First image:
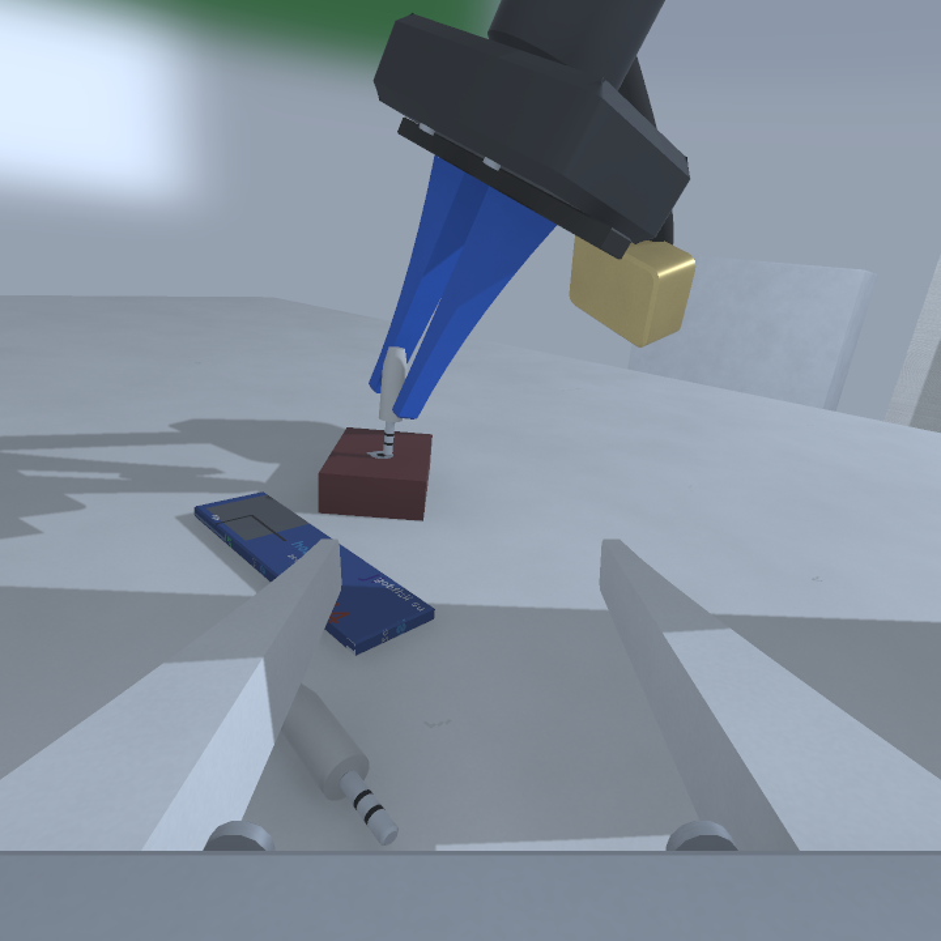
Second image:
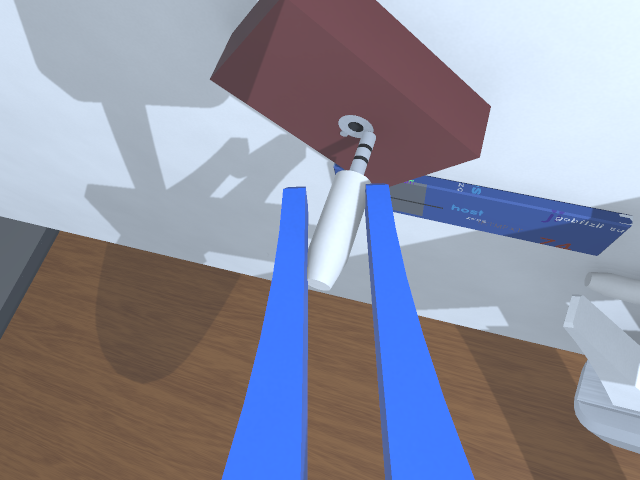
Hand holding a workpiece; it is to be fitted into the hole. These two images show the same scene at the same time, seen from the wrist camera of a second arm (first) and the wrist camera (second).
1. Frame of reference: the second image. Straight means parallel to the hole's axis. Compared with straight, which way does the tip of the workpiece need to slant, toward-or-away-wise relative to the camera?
Toward the camera
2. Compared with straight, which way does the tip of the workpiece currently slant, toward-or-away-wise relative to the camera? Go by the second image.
Away from the camera
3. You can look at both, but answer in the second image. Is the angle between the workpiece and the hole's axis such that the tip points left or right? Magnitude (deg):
right, 1°
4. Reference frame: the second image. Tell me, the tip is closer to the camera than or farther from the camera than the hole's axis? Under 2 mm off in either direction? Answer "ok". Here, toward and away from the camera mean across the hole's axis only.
ok
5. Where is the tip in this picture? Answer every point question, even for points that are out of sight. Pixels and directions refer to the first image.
(387, 454)
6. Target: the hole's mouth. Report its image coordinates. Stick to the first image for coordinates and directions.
(381, 454)
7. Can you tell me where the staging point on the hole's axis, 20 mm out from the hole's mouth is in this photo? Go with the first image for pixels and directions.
(384, 404)
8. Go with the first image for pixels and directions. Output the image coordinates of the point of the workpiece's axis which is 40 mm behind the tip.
(396, 349)
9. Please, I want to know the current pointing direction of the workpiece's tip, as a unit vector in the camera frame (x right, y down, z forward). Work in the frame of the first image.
[-0.13, 0.95, 0.30]
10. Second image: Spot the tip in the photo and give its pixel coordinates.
(369, 134)
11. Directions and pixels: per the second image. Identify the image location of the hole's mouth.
(355, 126)
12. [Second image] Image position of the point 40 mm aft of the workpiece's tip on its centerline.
(318, 283)
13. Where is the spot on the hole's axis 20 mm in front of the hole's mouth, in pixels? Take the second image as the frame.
(332, 197)
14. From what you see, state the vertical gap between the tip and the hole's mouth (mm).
1.3 mm
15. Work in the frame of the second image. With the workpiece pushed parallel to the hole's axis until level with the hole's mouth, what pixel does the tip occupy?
(371, 130)
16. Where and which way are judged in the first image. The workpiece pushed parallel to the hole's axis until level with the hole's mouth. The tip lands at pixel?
(387, 457)
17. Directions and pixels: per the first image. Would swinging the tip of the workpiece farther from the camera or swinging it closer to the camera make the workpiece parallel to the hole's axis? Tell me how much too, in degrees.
farther, 2°
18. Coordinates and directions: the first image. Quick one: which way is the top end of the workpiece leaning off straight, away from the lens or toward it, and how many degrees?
Away from the lens, 2°
